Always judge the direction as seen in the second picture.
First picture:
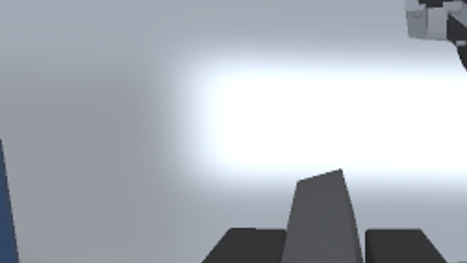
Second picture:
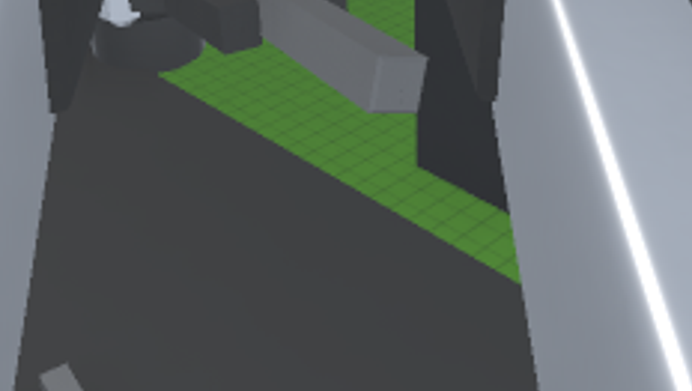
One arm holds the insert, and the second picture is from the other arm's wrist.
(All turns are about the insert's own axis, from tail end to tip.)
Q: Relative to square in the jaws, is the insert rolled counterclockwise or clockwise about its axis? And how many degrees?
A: 16 degrees clockwise

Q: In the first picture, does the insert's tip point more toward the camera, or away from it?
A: Away

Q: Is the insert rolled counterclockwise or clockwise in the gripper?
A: Clockwise

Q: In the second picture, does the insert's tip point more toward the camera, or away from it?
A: Toward
